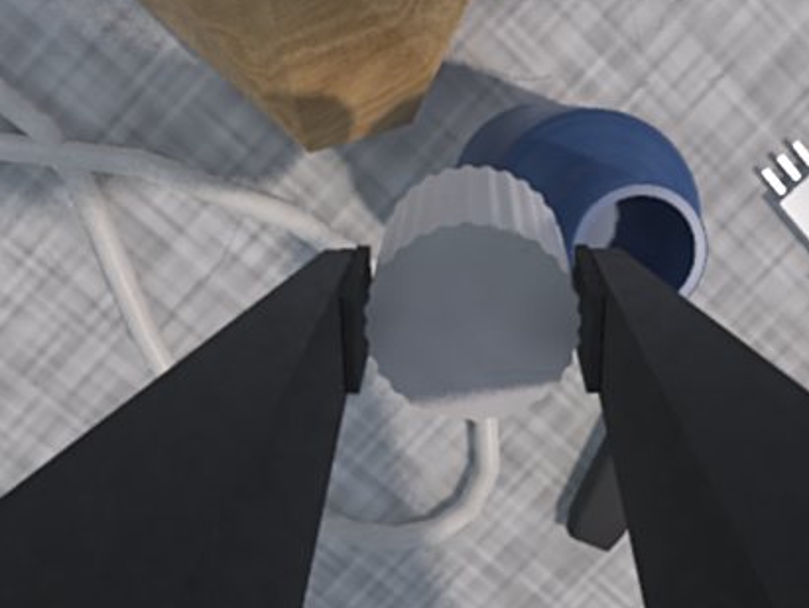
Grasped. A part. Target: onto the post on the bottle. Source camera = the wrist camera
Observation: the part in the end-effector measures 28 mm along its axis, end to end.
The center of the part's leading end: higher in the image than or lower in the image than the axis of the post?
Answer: Higher
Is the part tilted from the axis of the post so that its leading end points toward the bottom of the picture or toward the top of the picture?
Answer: Up
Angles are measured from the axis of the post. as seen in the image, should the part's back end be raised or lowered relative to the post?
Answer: it should be raised.
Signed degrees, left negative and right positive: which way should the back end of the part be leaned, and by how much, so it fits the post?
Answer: +6.2°
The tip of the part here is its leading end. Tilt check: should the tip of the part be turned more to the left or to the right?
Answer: left
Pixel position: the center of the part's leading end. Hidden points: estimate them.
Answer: (472, 252)
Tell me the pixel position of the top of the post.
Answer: (639, 253)
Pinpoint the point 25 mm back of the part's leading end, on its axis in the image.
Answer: (472, 316)
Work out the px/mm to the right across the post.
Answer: 6.1
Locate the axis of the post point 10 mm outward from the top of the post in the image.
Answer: (658, 264)
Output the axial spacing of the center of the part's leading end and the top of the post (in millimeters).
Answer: 2.9 mm
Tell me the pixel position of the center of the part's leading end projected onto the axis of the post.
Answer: (644, 256)
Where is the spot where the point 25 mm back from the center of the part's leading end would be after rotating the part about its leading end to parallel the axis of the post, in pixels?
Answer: (493, 285)
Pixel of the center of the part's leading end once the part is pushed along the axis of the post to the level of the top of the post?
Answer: (470, 249)
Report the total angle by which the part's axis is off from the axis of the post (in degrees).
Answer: 11.3°
